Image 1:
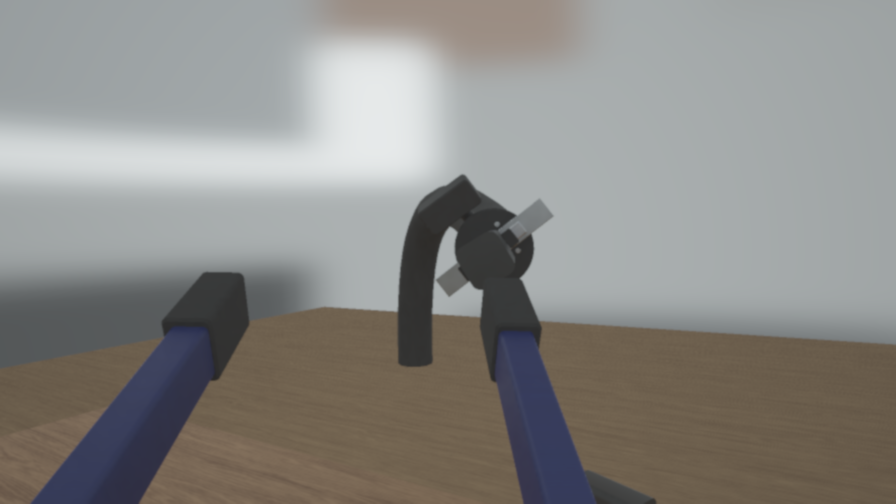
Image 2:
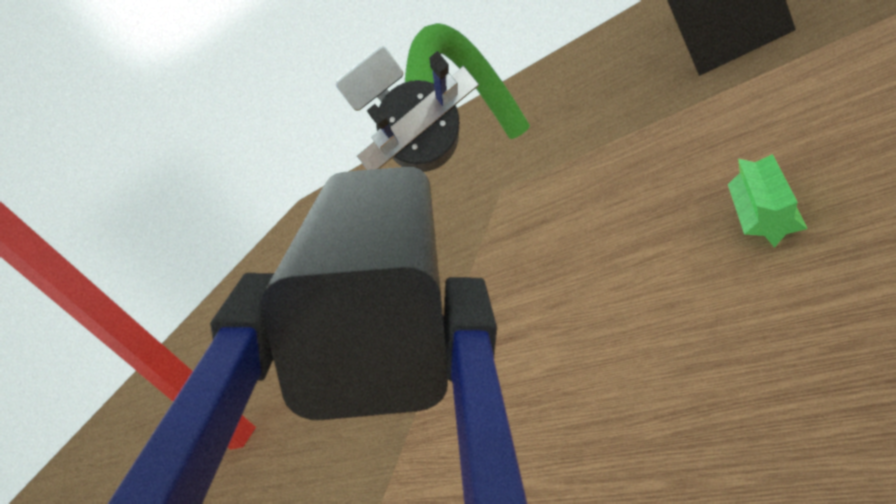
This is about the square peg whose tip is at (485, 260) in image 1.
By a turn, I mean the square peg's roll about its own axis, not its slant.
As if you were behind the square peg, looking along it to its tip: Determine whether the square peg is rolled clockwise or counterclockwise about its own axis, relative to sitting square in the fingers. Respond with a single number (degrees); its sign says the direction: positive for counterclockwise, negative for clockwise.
6.6
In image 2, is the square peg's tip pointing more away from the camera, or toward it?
Away
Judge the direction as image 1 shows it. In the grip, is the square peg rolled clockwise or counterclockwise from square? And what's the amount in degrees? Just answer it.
Clockwise, 6.6°
